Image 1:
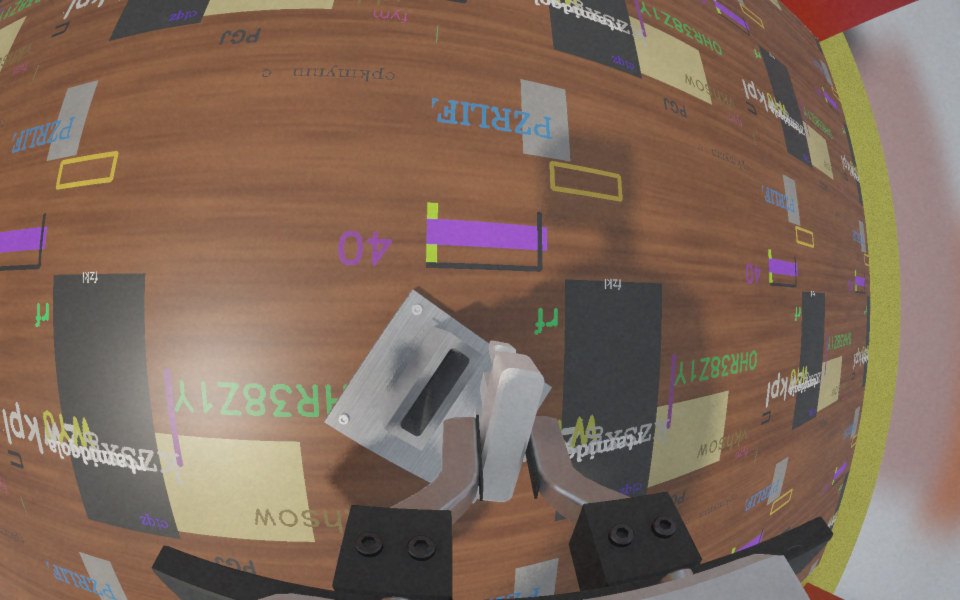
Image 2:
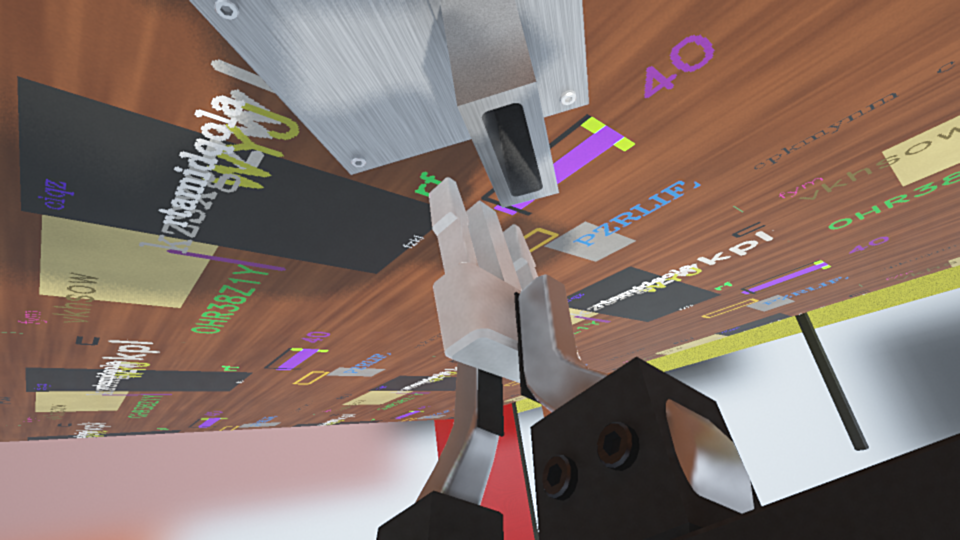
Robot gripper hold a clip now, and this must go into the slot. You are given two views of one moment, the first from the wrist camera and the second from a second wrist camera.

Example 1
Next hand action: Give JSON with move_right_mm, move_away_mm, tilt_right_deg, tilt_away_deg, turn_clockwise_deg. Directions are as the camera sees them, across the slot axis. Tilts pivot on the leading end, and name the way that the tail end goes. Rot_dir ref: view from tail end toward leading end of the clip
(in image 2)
{"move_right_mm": 10.7, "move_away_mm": -14.2, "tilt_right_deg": -6, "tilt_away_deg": 15, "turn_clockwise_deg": 25}
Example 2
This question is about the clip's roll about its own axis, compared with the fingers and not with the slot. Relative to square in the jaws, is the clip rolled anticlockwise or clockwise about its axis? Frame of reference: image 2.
Clockwise
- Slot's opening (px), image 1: (434, 393)
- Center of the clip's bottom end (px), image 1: (491, 381)
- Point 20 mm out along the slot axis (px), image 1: (449, 410)
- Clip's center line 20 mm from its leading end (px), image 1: (497, 405)
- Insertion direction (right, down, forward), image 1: [-0.30, 0.01, 0.95]
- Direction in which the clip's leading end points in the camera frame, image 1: [-0.05, -0.11, 0.99]
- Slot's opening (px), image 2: (516, 156)
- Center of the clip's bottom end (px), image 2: (477, 212)
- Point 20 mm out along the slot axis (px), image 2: (534, 240)
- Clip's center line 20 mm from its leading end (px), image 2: (496, 277)
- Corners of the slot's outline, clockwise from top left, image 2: (479, 113), (521, 100), (544, 189), (512, 197)
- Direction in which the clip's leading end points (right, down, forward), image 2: [-0.21, -0.75, 0.63]
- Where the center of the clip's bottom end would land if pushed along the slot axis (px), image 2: (475, 202)
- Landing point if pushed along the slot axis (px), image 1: (488, 379)
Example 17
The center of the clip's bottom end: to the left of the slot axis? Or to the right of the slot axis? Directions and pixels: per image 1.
Right
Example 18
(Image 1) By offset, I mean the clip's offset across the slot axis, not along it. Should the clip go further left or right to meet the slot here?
left
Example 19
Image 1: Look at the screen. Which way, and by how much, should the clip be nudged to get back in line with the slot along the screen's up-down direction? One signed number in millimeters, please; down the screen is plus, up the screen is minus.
+3.3 mm
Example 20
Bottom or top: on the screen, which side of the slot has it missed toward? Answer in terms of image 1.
top
